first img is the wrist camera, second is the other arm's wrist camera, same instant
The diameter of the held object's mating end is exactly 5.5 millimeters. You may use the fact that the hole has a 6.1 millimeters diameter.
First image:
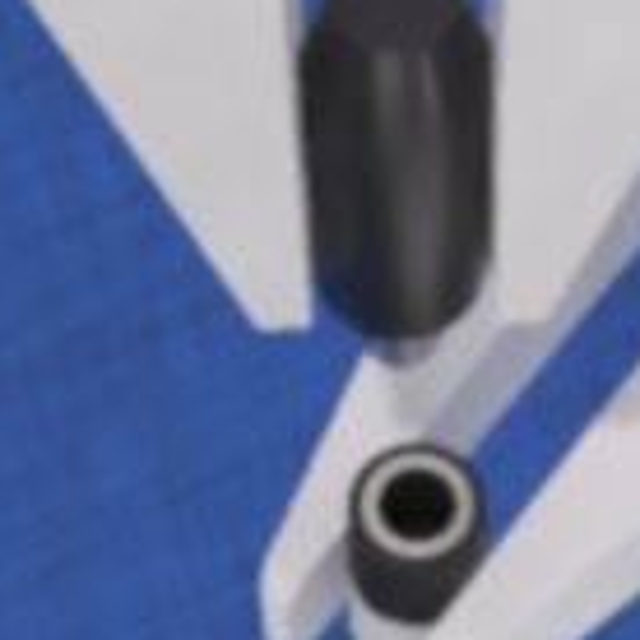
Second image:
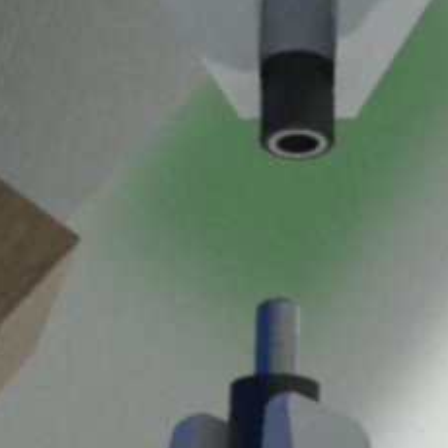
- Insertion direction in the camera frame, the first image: [-0.04, 0.44, 0.90]
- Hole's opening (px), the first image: [417, 505]
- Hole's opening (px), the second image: [297, 143]
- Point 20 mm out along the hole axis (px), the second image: [298, 279]
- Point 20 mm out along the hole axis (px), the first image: [420, 395]
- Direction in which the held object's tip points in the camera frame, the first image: [-0.02, 0.46, 0.89]
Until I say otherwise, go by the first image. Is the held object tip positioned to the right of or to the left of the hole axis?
Left
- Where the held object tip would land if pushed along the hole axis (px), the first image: [400, 471]
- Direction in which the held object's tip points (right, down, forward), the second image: [0.00, -0.87, 0.50]
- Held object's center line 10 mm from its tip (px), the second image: [275, 379]
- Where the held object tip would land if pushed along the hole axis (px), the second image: [278, 139]
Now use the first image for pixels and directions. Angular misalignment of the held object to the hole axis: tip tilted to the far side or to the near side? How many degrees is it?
Near side, 1 deg
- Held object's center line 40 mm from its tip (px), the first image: [395, 25]
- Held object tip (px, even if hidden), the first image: [401, 337]
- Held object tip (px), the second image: [277, 302]
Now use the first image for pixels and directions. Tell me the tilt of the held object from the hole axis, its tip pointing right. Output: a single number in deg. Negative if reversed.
1
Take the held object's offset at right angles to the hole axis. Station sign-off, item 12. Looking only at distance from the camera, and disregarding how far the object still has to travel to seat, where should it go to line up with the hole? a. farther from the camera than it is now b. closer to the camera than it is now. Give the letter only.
b
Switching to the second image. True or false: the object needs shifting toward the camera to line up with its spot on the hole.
False
